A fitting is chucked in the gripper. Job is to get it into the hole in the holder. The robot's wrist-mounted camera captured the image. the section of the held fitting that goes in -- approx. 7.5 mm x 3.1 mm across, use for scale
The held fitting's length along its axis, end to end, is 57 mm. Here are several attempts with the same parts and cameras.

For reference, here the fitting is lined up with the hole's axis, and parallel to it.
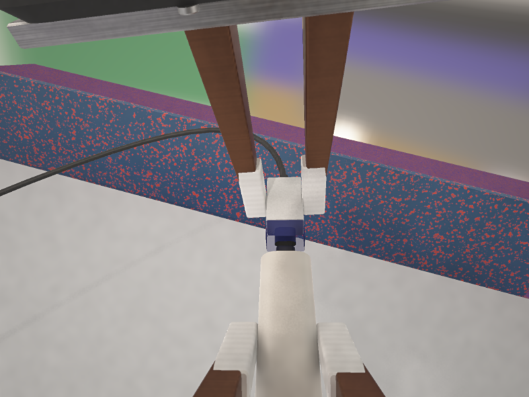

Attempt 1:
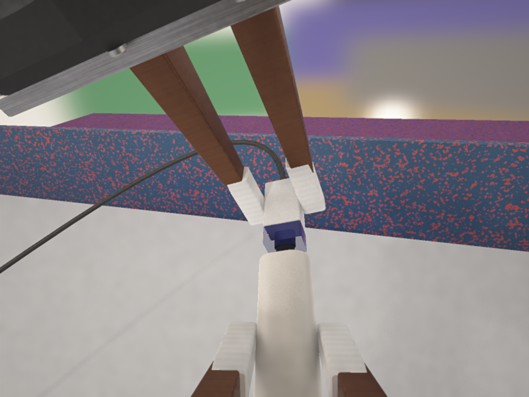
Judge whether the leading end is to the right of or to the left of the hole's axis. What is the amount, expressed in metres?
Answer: 0.000 m
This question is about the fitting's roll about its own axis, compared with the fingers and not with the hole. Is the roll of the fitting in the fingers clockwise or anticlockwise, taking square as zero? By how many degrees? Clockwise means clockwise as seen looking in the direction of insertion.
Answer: Anticlockwise, 14°
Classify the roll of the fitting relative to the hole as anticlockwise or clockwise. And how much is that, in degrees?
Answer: 0°
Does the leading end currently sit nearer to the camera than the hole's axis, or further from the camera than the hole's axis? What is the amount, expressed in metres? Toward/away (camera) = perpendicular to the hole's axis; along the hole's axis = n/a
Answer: 0.000 m

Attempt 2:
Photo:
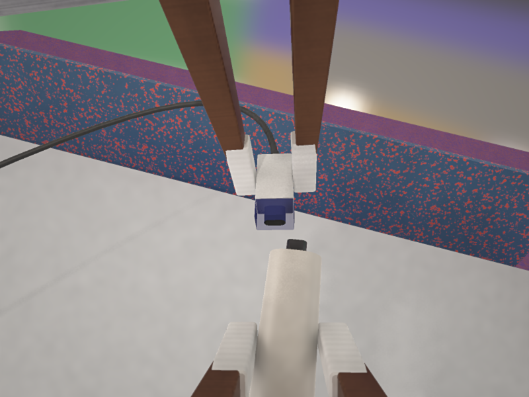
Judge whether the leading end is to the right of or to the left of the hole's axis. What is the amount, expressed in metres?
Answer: Right, 0.008 m
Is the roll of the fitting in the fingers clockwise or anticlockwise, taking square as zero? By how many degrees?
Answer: 0°
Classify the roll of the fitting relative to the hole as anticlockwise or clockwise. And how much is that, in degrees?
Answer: 0°
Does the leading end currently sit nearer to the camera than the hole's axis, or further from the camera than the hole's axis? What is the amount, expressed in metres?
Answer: 0.000 m

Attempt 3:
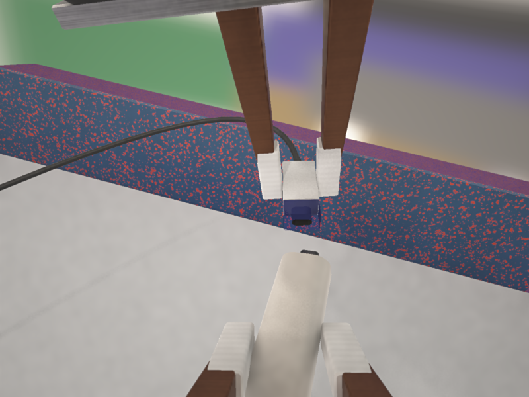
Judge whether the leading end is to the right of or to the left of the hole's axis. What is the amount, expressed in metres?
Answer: Right, 0.002 m
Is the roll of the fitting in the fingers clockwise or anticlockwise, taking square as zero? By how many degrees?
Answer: Anticlockwise, 8°
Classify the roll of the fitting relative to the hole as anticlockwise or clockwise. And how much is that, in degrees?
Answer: Anticlockwise, 8°
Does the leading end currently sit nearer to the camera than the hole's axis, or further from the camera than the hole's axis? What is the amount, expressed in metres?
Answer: Further, 0.003 m

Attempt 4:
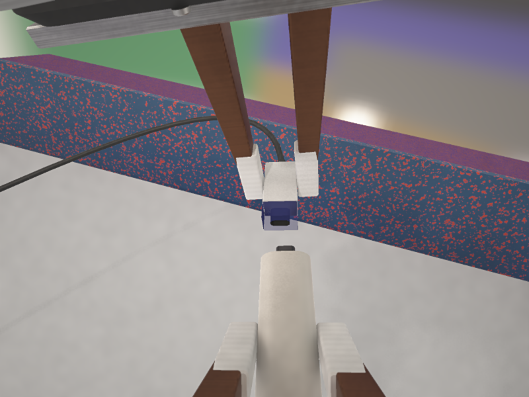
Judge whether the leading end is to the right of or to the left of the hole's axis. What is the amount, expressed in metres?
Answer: Right, 0.002 m
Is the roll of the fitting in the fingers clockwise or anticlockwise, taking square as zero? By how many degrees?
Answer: Anticlockwise, 2°
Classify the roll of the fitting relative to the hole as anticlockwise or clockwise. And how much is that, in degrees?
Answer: 0°
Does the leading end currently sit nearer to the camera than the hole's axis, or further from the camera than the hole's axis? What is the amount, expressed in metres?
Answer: Nearer, 0.003 m

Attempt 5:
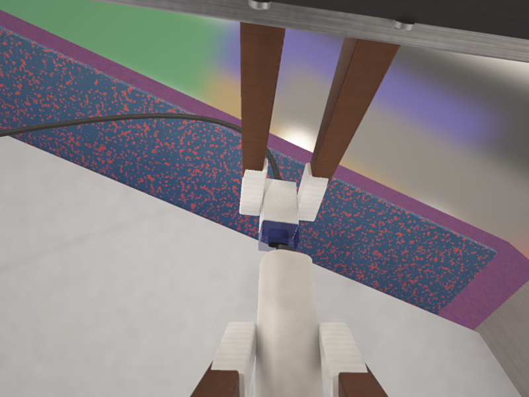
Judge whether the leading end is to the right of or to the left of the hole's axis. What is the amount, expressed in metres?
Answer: Right, 0.003 m
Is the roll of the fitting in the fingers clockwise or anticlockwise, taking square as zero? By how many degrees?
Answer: Clockwise, 21°
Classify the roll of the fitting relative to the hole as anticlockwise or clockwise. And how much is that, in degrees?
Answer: Clockwise, 8°
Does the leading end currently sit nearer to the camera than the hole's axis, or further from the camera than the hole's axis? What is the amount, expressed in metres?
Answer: Nearer, 0.003 m

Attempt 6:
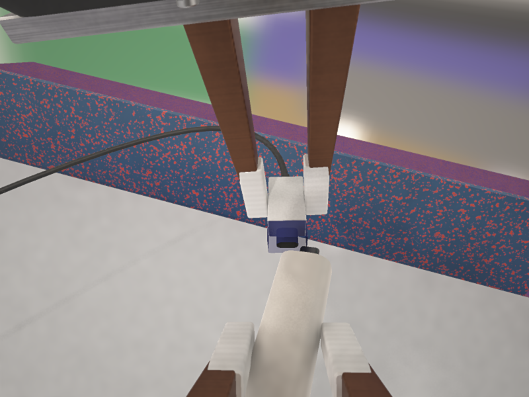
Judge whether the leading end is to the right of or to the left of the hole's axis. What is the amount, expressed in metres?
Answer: Right, 0.009 m
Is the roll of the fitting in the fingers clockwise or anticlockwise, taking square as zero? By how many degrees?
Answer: Anticlockwise, 11°
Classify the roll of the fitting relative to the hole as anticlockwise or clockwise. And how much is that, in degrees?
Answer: Anticlockwise, 10°
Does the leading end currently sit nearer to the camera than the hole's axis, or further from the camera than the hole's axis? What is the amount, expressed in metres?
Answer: Further, 0.002 m

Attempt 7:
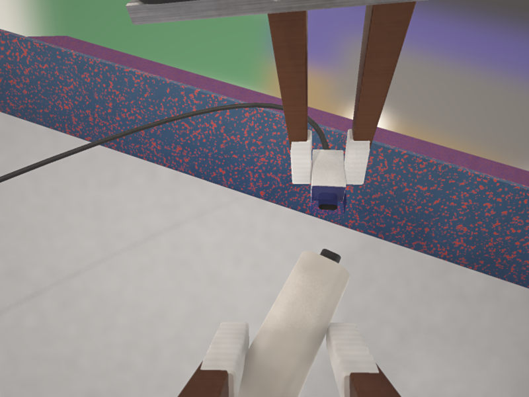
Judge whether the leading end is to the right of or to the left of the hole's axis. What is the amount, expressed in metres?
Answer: Right, 0.001 m
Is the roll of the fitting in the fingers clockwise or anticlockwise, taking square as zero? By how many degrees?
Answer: Anticlockwise, 1°
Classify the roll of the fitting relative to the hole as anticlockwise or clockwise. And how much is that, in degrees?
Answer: 0°
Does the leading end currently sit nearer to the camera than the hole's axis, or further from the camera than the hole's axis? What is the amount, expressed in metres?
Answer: Nearer, 0.007 m
